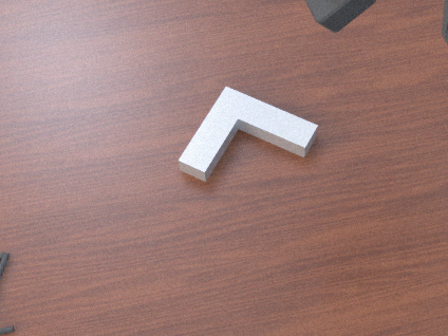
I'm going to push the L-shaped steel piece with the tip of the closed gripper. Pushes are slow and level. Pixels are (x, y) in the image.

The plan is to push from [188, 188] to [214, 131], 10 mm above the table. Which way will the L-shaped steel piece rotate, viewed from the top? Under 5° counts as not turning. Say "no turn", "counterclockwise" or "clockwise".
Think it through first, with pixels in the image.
In the image, it goes mostly up.
The center of mass is at [242, 130].
The push's line passes left of the center of mass.
Pushing up, left of the center of mass, turns it clockwise.
Answer: clockwise
